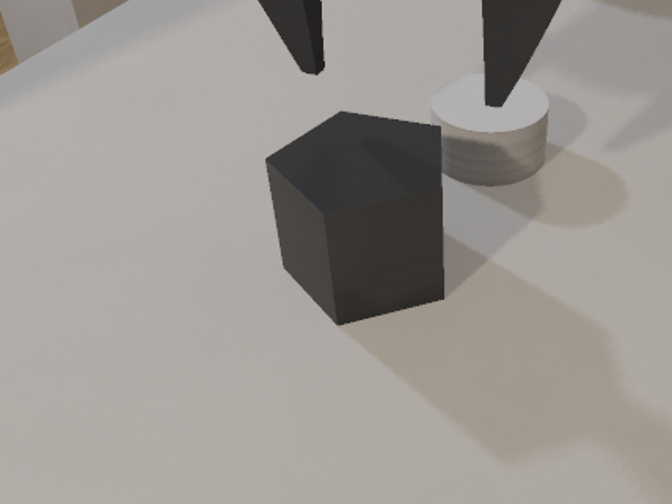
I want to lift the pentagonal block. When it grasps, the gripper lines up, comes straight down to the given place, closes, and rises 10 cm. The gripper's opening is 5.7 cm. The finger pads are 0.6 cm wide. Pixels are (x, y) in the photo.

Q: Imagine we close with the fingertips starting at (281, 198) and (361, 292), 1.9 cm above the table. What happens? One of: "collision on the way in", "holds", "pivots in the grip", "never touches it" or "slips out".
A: holds
